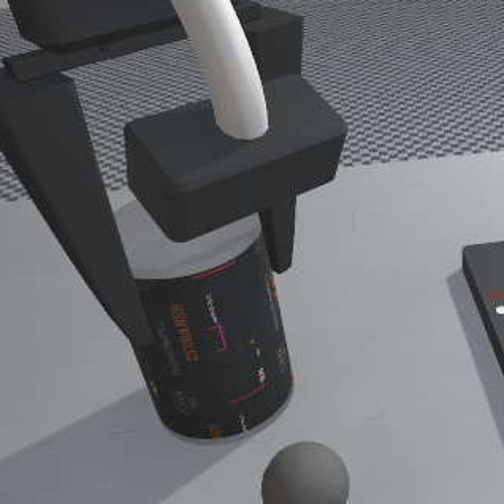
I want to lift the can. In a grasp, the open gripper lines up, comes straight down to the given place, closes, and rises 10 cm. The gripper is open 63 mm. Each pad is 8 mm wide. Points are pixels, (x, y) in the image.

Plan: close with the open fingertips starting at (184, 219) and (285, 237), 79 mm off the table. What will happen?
The fingers miss it, and close on air.
